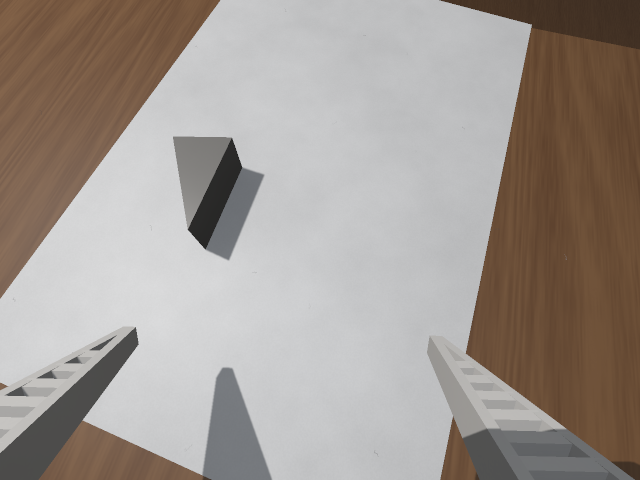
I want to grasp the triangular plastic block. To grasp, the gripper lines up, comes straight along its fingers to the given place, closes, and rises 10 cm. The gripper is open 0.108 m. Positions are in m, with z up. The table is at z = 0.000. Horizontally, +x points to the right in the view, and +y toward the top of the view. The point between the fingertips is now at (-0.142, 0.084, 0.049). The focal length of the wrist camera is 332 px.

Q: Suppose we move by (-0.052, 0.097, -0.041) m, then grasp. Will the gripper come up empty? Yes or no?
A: No

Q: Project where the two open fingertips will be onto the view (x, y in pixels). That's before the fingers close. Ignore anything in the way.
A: (115, 170) and (299, 176)

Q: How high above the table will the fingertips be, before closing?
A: 0.009 m

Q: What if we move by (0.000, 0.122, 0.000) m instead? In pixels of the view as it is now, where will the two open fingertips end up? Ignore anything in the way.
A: (185, 84) and (399, 92)

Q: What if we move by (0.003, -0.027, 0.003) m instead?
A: (126, 419) and (451, 427)

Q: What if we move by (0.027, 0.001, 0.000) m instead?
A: (210, 332) and (498, 340)

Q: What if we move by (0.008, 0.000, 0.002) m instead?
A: (156, 335) and (451, 343)

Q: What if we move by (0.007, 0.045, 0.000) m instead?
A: (174, 224) and (431, 232)
